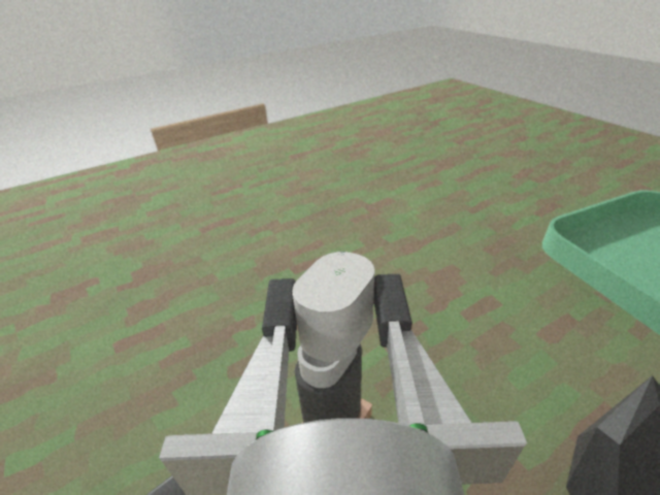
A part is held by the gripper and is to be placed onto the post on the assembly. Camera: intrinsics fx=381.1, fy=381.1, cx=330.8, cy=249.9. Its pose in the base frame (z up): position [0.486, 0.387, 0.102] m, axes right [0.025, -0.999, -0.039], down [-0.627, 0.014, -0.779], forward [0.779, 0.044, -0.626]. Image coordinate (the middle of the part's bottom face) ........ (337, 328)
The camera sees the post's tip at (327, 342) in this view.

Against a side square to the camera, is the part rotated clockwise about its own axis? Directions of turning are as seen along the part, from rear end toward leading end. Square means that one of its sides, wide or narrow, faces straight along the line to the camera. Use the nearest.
Yes
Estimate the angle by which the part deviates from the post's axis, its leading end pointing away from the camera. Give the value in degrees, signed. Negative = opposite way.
-4
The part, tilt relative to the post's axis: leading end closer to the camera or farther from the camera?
Closer
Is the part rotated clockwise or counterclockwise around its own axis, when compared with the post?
Counterclockwise
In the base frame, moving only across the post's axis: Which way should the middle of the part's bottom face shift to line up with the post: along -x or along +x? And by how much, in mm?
2 mm +x
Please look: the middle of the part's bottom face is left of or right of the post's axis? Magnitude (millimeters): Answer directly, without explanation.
4 mm right
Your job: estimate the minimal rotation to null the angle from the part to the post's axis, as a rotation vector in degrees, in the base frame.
[1, -4, 0]
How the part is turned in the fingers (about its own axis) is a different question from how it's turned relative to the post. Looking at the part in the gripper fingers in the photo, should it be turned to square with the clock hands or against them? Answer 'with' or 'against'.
against
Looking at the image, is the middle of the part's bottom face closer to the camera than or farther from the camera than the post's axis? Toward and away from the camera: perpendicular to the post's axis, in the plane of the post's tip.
Closer
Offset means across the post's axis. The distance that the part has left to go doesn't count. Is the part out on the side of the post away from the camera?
No
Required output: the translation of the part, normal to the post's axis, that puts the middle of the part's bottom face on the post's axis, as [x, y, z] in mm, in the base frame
[1.6, 4.4, 0.0]
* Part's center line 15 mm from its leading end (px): (335, 300)
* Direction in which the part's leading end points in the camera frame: [0.05, 0.82, 0.57]
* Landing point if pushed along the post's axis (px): (338, 345)
